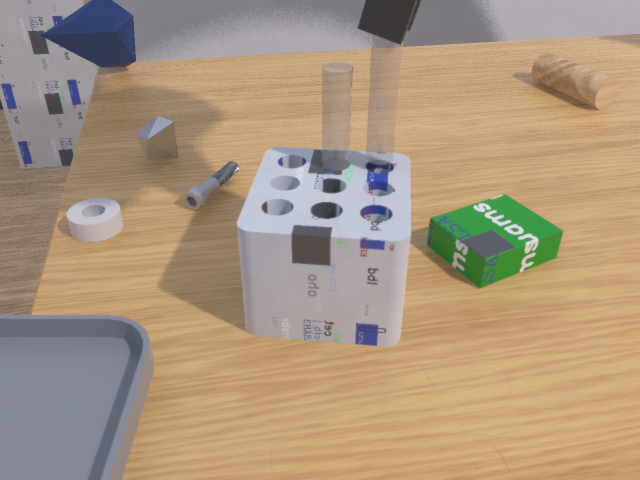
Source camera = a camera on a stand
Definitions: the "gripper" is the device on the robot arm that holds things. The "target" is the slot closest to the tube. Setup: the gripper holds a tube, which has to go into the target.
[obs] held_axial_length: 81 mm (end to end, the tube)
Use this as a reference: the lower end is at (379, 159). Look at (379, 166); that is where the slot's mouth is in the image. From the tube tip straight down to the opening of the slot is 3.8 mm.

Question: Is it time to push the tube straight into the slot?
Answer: Yes. It's lined up and straight, so push it straight in.

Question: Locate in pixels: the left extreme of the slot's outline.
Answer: (365, 165)

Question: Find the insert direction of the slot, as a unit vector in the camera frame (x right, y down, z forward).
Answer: [-0.01, 0.82, 0.57]

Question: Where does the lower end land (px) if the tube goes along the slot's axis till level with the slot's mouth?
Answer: (379, 166)
